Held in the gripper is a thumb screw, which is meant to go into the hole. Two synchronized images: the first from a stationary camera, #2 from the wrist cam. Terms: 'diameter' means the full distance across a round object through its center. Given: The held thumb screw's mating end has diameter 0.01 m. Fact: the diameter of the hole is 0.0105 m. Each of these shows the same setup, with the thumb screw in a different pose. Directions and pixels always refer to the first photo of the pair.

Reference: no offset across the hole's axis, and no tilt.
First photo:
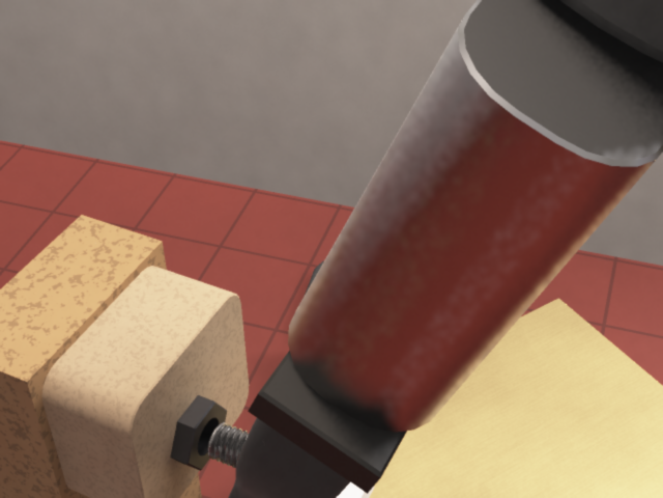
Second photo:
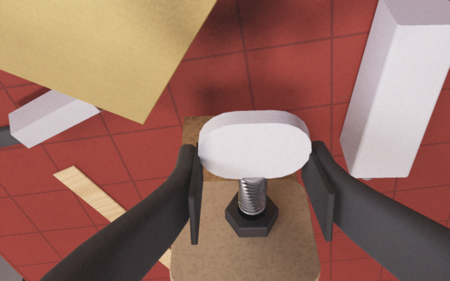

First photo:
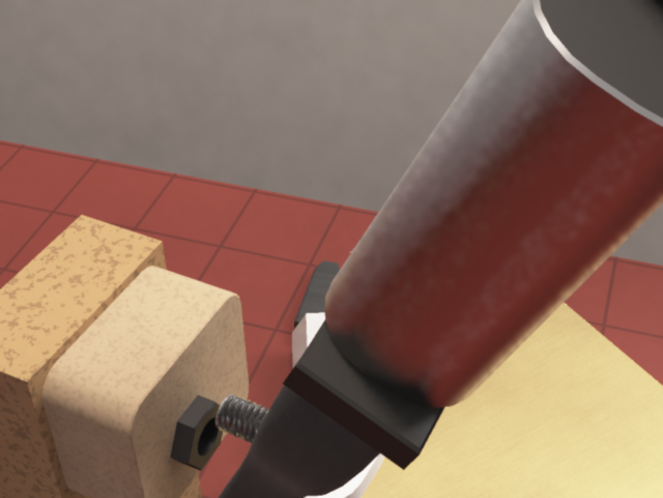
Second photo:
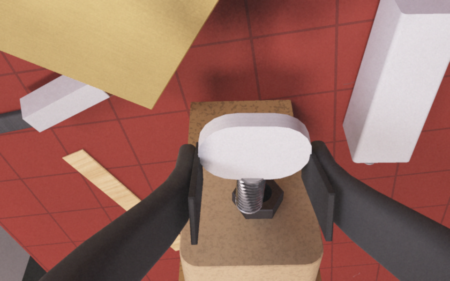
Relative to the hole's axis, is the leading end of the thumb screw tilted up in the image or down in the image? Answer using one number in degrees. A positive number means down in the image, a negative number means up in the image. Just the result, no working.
-1.8
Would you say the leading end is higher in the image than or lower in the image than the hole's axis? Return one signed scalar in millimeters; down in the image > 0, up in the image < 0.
-7.6
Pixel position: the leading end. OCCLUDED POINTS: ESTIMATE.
[225, 411]

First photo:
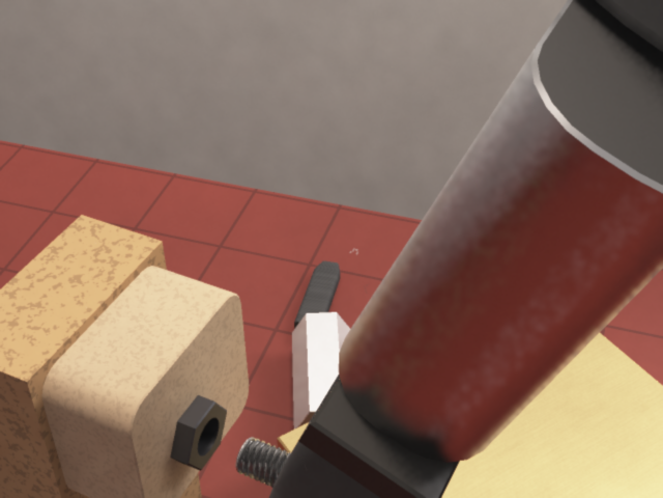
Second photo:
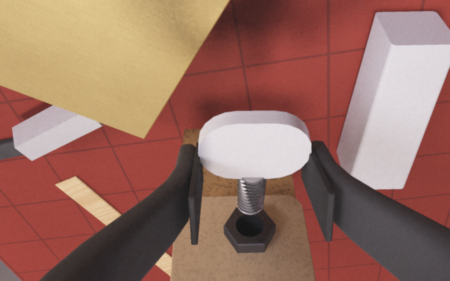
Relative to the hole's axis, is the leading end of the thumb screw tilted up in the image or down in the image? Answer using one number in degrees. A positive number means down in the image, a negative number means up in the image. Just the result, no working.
-1.1
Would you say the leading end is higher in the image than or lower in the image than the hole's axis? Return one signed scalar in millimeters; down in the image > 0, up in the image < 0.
0.7
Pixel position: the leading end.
[245, 454]

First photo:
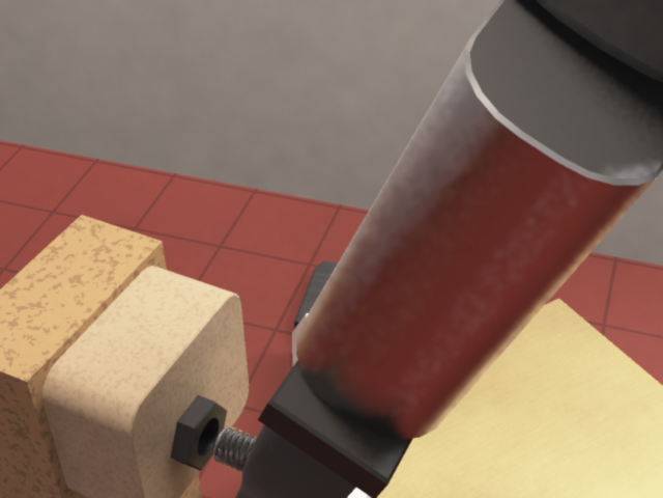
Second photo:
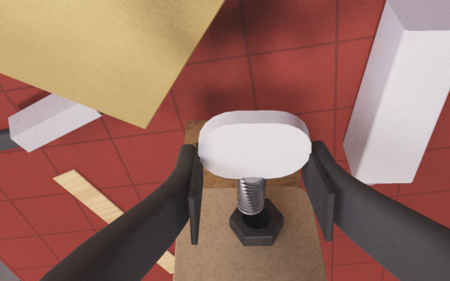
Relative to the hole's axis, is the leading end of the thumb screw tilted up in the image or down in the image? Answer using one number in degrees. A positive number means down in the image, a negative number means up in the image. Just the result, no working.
-0.8
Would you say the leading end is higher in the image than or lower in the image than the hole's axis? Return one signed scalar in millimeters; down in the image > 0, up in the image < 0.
0.2
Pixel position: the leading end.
[222, 443]

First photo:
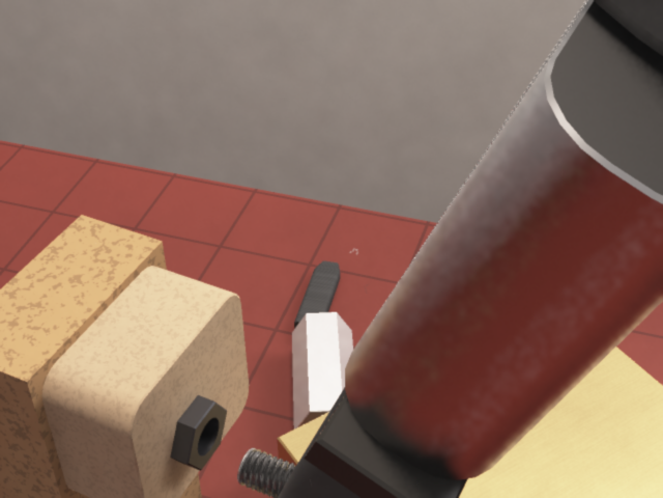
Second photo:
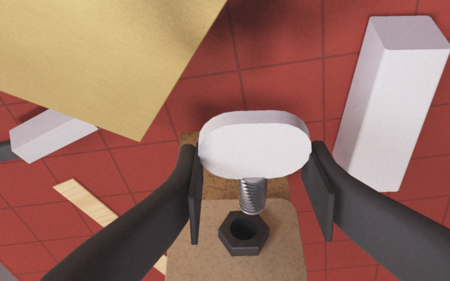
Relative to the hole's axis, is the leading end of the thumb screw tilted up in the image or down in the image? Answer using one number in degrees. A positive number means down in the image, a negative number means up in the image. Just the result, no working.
0.0
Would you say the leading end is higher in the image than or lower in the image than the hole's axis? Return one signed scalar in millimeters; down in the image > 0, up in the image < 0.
3.2
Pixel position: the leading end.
[246, 465]
